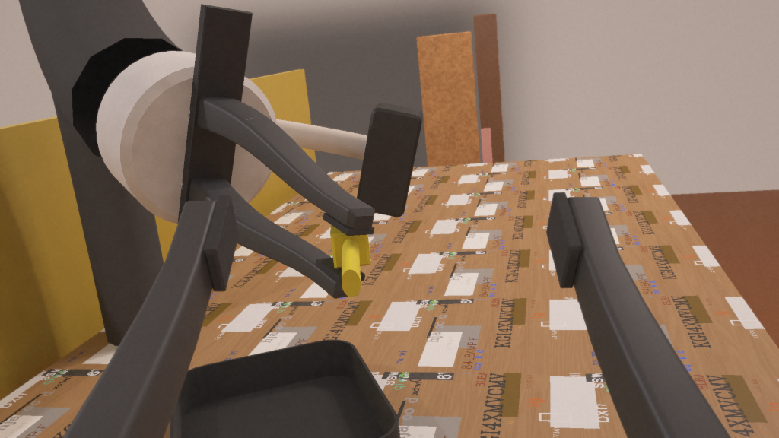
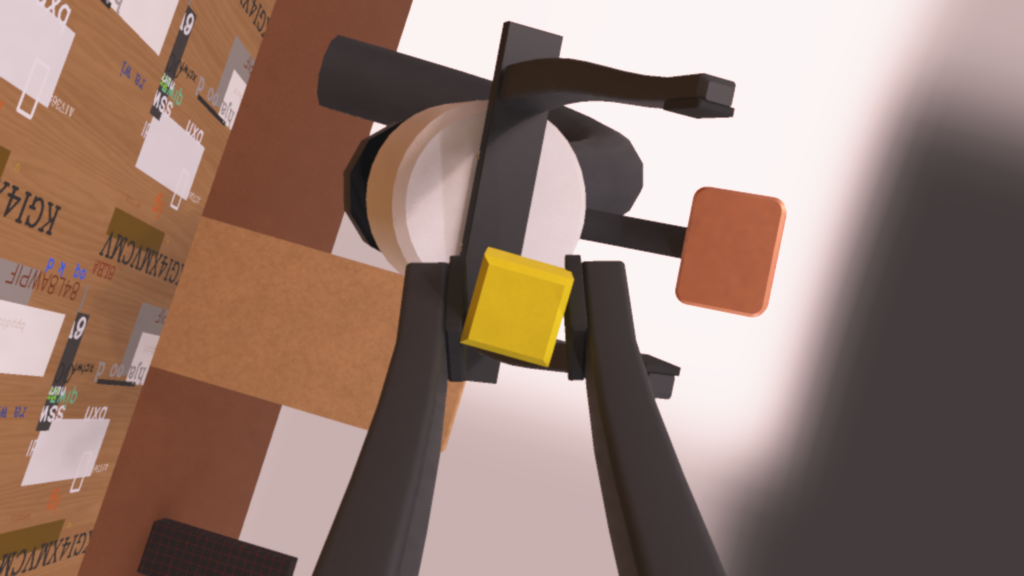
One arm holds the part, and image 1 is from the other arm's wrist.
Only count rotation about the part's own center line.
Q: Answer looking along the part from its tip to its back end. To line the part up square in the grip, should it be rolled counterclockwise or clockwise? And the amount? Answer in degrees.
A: Clockwise, 16.4°
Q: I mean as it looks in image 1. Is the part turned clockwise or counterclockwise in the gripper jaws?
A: Counterclockwise
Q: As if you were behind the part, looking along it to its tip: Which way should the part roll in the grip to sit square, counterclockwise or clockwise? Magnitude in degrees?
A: Counterclockwise, 16.4°
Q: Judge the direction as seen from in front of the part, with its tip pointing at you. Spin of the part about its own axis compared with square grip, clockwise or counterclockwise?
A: Counterclockwise
